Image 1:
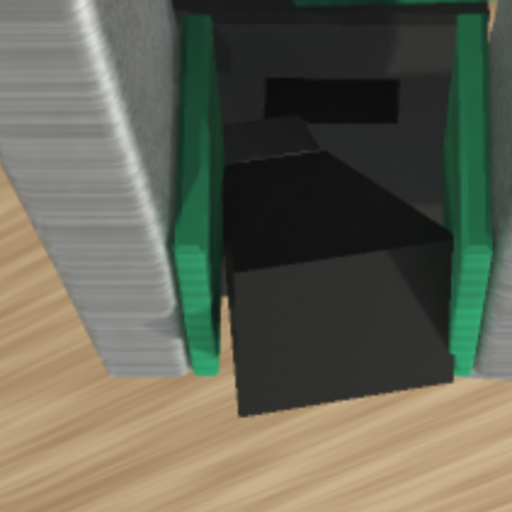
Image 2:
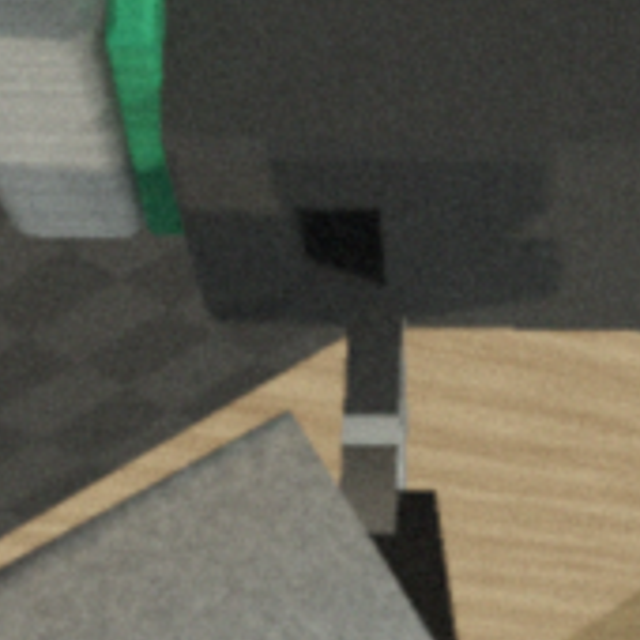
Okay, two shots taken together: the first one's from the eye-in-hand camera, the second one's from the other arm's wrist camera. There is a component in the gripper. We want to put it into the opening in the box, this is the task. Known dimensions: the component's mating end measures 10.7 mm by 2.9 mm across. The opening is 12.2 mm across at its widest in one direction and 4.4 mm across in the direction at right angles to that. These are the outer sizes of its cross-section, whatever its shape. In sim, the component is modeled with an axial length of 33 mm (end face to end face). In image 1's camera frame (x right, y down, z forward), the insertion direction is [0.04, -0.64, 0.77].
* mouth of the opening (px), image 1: (331, 101)
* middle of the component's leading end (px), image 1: (241, 136)
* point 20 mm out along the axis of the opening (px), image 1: (330, 211)
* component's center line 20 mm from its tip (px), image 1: (301, 245)
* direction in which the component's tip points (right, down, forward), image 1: [-0.25, -0.61, 0.75]
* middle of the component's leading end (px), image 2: (379, 356)
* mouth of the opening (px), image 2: (340, 248)
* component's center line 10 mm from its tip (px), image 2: (372, 517)
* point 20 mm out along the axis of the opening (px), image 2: (330, 630)
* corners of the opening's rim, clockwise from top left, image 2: (291, 207), (380, 209), (385, 285), (303, 284)
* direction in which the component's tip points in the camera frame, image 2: [0.03, -0.88, 0.48]
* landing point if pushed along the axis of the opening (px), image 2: (380, 296)
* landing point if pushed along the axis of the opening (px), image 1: (243, 119)
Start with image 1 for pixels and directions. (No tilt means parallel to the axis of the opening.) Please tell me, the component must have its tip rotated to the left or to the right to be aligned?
To the right.
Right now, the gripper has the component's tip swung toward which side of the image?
Left
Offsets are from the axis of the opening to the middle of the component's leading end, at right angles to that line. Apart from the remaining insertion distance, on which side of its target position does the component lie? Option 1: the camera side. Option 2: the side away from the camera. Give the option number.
2
